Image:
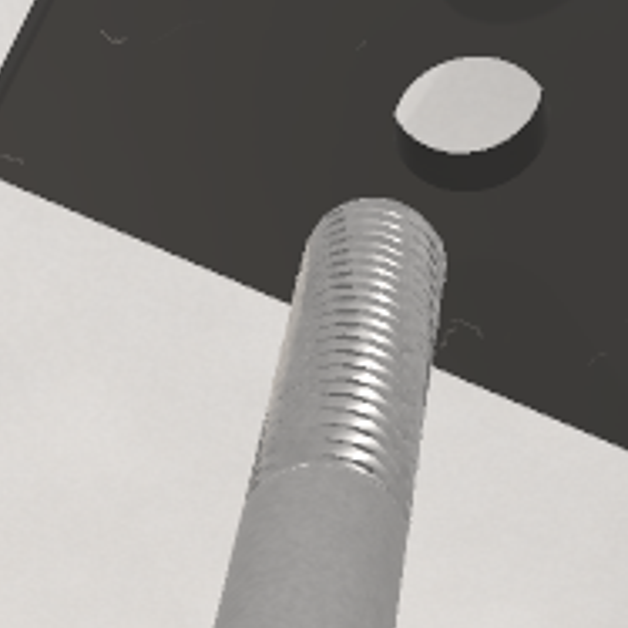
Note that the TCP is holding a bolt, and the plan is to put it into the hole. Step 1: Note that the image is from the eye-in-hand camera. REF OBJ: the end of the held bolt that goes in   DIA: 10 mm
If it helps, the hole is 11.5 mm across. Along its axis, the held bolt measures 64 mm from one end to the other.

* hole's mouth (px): [471, 126]
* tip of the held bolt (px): [375, 257]
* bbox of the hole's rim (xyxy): [393, 57, 549, 191]
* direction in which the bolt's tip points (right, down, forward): [0.14, -0.63, 0.77]
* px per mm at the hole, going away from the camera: 11.7
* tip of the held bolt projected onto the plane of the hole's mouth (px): [368, 160]
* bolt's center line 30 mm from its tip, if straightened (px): [396, 561]
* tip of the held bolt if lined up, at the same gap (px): [484, 223]
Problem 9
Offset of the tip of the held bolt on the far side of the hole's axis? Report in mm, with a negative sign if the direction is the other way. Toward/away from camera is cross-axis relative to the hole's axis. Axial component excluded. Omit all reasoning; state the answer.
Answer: 1.8
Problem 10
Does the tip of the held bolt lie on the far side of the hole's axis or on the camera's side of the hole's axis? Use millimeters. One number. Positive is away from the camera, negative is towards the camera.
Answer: 1.8
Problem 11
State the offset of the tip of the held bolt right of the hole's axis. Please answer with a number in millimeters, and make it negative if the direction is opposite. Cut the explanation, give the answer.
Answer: -7.7
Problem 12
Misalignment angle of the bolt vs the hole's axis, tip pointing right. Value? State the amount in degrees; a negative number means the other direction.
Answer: 7
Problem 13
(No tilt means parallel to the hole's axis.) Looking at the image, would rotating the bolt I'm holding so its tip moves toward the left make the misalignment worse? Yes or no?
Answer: No
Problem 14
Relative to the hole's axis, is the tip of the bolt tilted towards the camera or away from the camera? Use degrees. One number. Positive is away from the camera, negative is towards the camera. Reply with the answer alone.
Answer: 8
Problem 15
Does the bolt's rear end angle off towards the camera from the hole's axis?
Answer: yes
